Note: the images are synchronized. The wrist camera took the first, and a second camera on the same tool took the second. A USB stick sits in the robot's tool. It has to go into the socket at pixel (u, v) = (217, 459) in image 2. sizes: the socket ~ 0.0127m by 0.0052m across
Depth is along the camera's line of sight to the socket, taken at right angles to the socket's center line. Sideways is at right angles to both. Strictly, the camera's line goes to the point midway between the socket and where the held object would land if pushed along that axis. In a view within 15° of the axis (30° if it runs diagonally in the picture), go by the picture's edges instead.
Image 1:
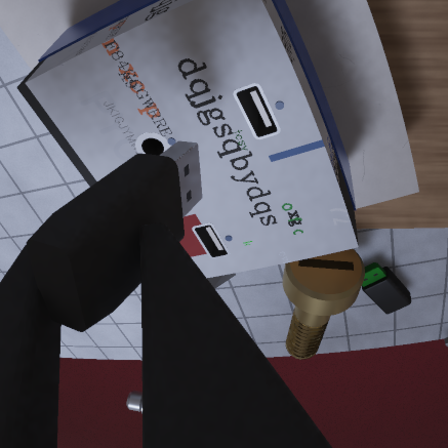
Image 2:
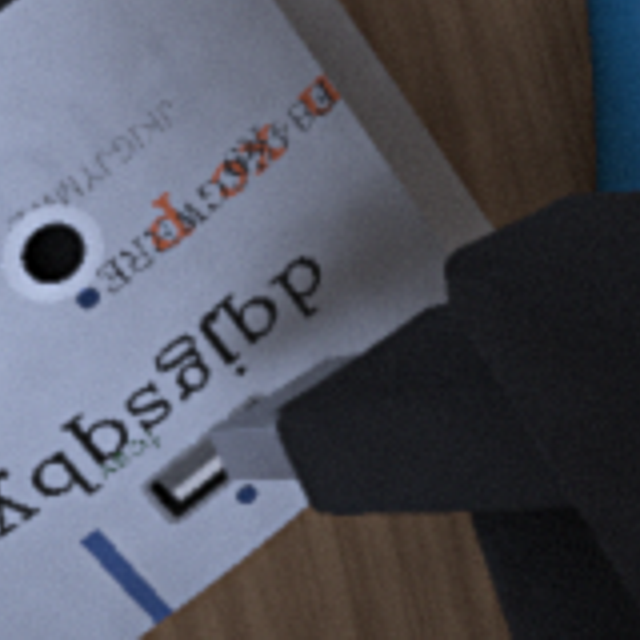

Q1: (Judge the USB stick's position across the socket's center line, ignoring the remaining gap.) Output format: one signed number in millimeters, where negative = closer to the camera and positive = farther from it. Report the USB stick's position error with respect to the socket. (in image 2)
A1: -11.1
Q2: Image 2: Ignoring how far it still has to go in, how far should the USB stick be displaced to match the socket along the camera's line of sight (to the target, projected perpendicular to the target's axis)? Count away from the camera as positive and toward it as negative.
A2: +11.1 mm
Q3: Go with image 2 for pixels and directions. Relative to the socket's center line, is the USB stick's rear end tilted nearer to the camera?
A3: Yes
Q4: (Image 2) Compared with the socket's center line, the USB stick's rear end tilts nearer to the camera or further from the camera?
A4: Nearer
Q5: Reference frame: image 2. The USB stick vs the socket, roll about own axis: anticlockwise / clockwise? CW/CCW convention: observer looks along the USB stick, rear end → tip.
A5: Clockwise
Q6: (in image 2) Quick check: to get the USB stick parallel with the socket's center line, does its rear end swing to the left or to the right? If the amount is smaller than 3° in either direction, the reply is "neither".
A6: Left
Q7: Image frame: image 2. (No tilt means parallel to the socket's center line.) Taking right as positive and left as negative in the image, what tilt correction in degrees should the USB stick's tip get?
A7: 20°
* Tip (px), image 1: (190, 169)
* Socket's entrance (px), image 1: (257, 112)
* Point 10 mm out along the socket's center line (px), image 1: (255, 137)
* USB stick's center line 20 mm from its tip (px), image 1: (136, 218)
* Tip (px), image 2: (279, 418)
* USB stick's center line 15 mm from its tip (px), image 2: (408, 405)
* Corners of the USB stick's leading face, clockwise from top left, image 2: (205, 431), (326, 357), (347, 404), (228, 481)
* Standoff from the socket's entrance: 1.93 cm
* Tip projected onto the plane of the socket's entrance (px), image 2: (177, 353)
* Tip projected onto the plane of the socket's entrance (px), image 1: (203, 117)
